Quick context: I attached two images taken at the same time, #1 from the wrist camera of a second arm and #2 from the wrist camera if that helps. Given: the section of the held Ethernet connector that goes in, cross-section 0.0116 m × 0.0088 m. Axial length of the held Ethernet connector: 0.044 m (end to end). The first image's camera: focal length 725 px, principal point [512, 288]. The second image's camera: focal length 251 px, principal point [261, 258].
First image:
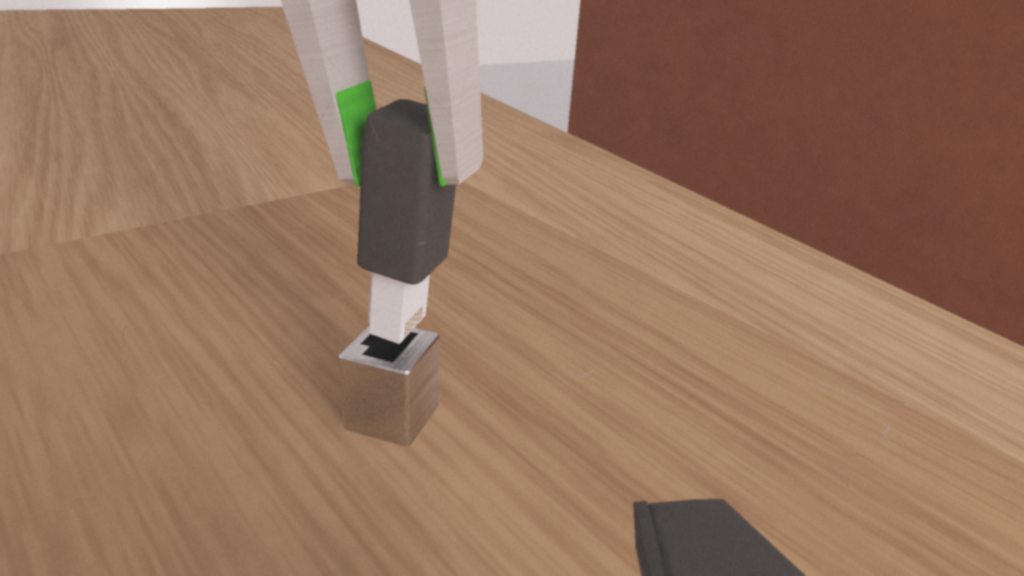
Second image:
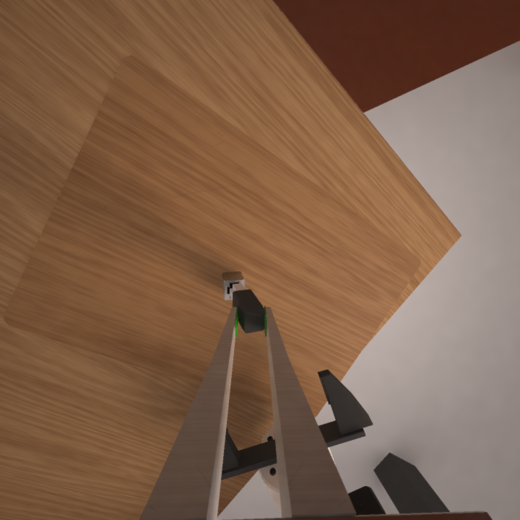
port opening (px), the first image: [390, 343]
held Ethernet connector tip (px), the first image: [398, 324]
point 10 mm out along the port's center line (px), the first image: [390, 301]
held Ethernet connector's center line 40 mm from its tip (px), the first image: [413, 138]
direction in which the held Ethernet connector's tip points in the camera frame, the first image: [-0.15, 0.84, 0.52]
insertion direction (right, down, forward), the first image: [-0.06, 0.88, 0.47]
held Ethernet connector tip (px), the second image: [237, 290]
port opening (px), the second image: [234, 289]
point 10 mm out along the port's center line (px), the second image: [236, 295]
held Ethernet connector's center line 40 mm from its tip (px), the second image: [252, 317]
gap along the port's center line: 4.4 mm
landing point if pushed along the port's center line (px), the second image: [236, 288]
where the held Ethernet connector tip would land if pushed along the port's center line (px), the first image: [398, 342]
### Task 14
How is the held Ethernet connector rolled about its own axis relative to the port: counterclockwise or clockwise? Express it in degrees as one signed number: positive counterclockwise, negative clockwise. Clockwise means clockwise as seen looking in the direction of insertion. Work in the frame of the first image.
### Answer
-1
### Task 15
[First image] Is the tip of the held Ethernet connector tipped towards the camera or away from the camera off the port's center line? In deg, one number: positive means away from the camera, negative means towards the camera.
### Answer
4
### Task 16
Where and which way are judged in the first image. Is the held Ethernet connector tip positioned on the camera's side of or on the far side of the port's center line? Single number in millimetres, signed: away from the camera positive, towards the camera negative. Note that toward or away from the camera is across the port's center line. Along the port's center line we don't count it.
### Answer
0.3
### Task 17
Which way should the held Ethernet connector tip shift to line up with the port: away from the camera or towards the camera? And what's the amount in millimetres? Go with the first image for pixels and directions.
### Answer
towards, 0.3 mm
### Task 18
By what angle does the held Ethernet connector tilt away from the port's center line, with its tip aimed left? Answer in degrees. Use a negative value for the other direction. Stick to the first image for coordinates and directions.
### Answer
5
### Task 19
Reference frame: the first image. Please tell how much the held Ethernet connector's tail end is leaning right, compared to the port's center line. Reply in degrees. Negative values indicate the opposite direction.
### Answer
5
